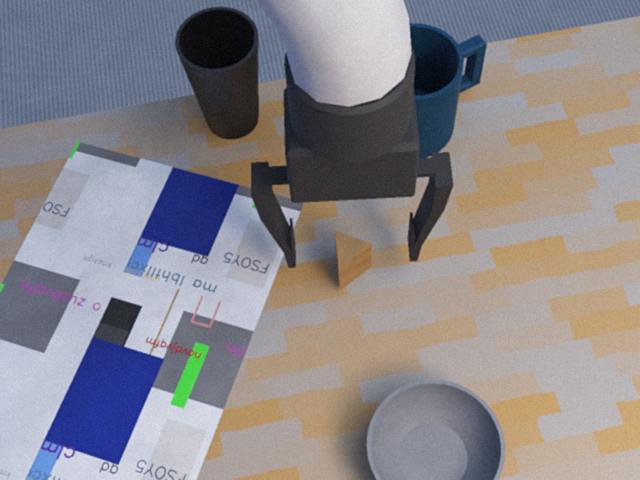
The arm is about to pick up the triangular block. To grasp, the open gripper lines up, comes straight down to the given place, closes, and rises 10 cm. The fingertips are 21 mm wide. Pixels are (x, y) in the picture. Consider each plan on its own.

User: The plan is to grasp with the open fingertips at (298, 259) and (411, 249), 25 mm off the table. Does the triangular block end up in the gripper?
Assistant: Yes

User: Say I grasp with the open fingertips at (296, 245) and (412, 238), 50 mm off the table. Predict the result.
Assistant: The fingers miss it, and close on air.

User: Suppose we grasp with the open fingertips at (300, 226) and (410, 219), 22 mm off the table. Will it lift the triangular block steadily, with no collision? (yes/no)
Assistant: no
